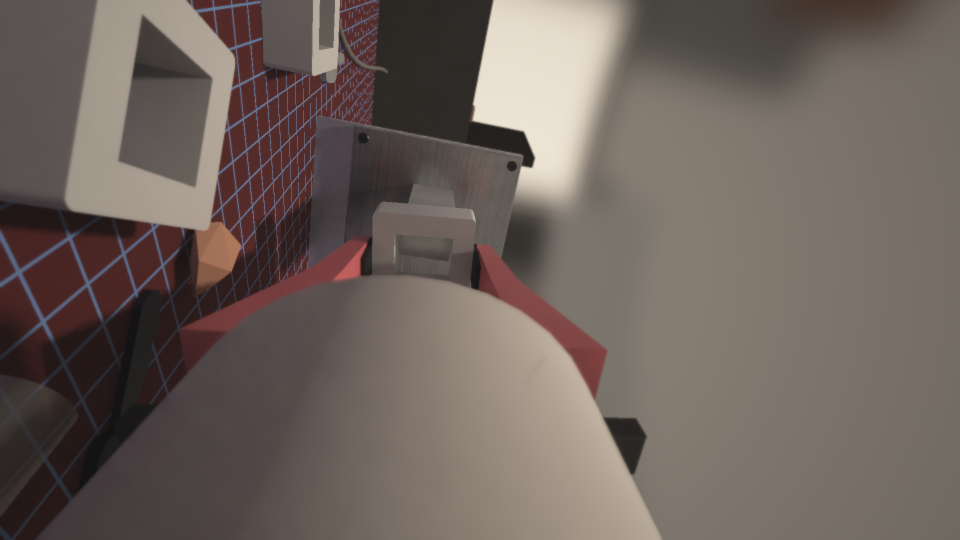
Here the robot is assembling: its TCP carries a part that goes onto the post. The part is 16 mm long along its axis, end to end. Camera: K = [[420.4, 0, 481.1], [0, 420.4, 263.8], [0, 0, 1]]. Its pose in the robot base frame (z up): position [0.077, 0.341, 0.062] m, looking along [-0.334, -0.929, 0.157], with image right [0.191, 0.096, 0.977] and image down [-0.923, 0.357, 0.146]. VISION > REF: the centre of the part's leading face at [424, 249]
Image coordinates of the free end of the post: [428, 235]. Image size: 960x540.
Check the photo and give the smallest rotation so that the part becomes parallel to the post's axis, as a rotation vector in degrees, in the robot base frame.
[1, 0, -1]
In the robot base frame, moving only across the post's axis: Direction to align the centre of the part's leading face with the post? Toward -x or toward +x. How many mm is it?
+x, 4 mm
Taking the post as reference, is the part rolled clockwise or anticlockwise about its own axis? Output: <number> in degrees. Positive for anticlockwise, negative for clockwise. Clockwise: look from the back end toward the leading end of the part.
5
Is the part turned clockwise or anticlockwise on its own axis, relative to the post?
Anticlockwise
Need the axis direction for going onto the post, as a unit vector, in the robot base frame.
[0.00, -1.00, 0.00]
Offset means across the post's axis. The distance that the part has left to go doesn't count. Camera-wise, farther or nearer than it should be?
Farther
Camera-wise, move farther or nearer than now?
Nearer
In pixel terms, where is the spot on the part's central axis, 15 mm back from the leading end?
[422, 262]
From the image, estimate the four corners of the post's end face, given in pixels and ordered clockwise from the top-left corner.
[406, 207], [456, 215], [448, 261], [400, 254]
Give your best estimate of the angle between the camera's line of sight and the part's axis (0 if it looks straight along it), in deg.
20°
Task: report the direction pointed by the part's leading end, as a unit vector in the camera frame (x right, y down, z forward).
[-0.08, -0.38, 0.92]
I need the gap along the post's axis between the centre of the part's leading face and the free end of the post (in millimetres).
8 mm
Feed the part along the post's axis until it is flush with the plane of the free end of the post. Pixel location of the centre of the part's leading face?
[424, 243]
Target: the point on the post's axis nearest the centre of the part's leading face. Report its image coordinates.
[427, 240]
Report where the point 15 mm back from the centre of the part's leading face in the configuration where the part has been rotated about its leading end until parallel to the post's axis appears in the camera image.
[423, 261]
